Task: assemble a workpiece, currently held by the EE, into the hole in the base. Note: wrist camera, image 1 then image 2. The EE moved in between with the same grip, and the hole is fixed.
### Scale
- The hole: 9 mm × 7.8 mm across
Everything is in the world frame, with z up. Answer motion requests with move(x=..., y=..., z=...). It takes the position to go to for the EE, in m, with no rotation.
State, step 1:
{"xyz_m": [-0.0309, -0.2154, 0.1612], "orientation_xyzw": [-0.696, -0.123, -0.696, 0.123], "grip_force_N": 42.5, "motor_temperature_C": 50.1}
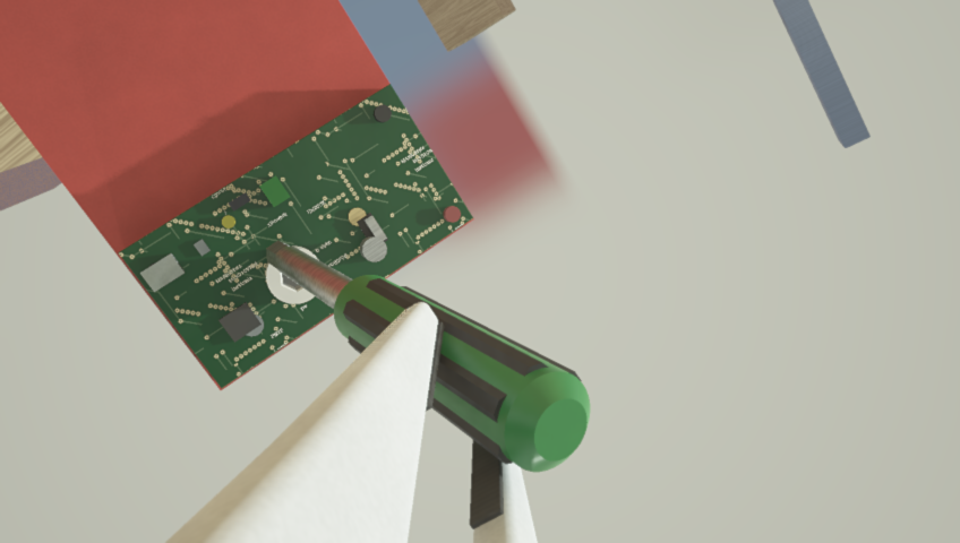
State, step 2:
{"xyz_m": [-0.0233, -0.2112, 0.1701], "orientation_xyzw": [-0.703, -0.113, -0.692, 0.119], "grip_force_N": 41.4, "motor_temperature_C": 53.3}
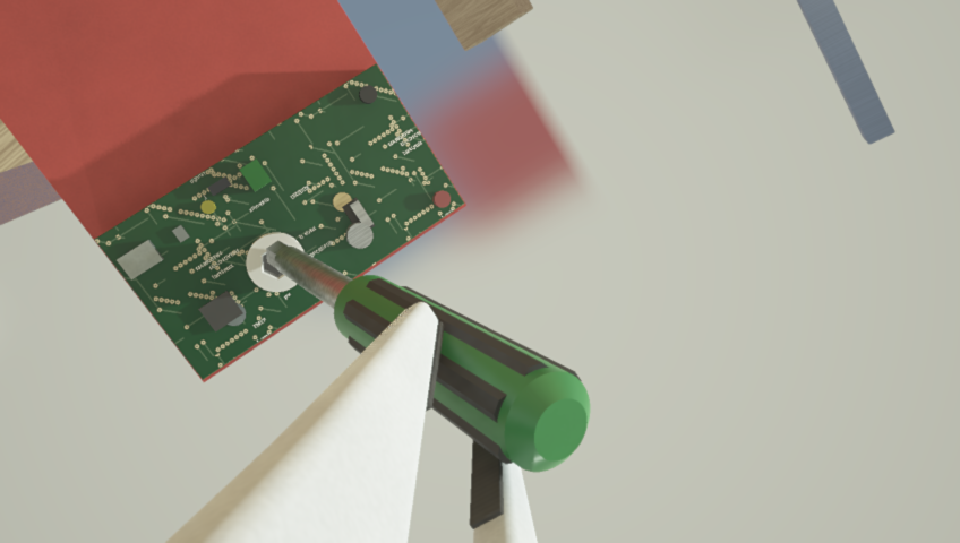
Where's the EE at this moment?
[-0.0233, -0.2112, 0.1701]

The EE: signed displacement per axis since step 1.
[0.0076, 0.0042, 0.0089]
